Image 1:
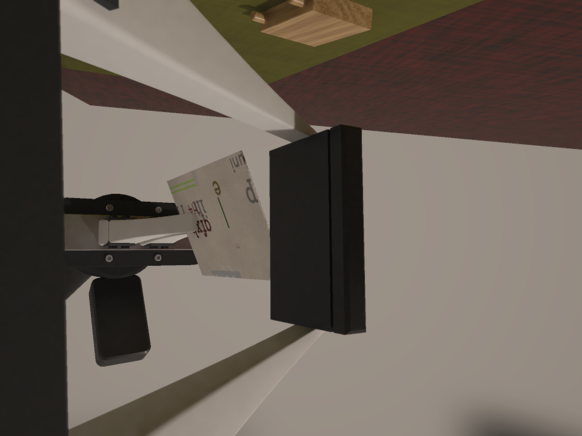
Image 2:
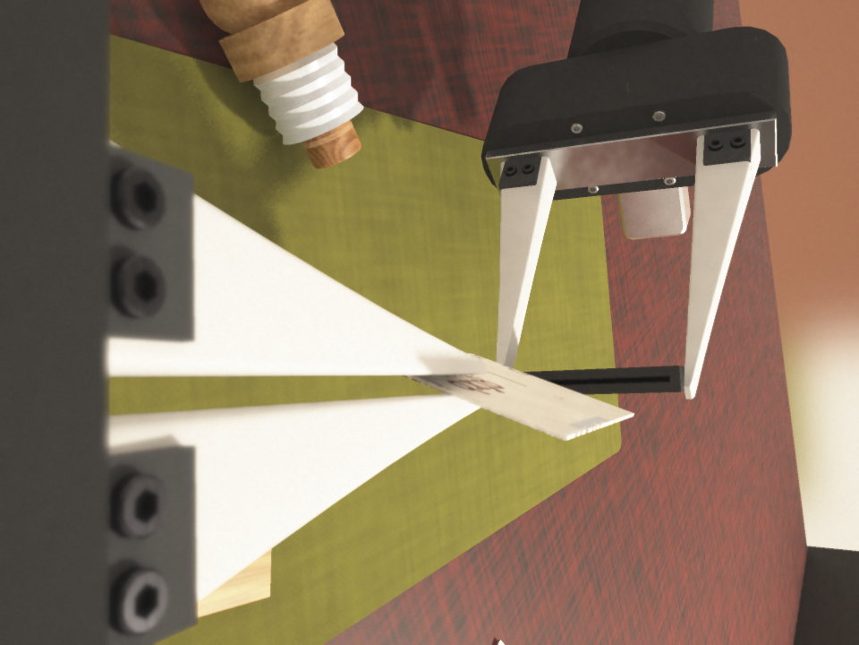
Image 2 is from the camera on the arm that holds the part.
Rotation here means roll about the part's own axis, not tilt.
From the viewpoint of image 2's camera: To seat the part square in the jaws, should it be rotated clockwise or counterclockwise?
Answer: Counterclockwise
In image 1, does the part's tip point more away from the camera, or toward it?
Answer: Toward
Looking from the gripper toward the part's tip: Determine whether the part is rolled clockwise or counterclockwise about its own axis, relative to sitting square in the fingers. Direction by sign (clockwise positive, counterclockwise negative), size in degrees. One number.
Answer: +22
